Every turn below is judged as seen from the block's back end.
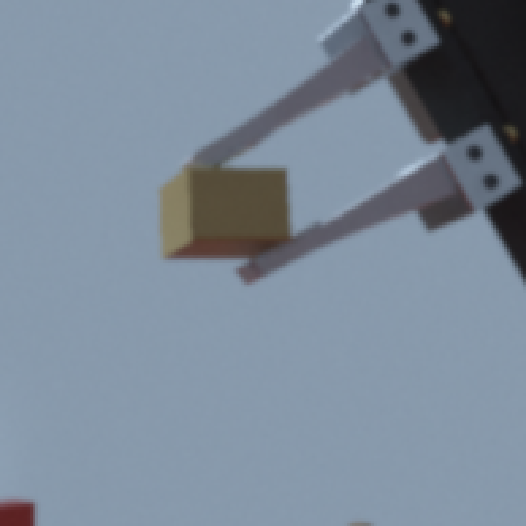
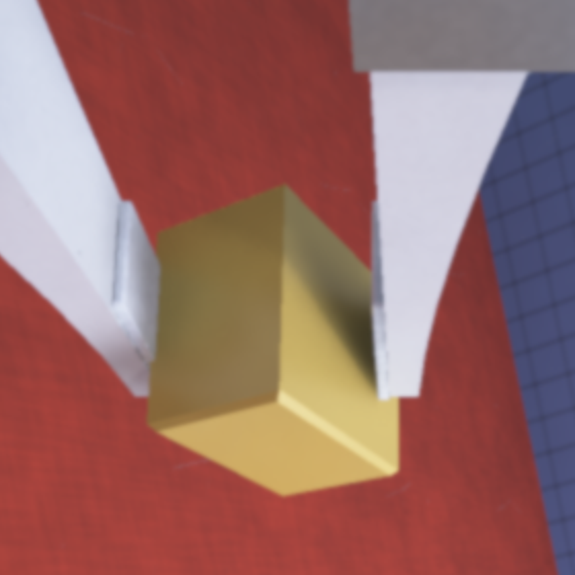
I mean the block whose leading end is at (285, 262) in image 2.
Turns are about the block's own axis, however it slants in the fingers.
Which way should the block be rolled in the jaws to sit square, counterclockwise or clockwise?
Clockwise

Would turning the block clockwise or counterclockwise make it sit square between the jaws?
Clockwise

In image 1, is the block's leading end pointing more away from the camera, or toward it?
Toward
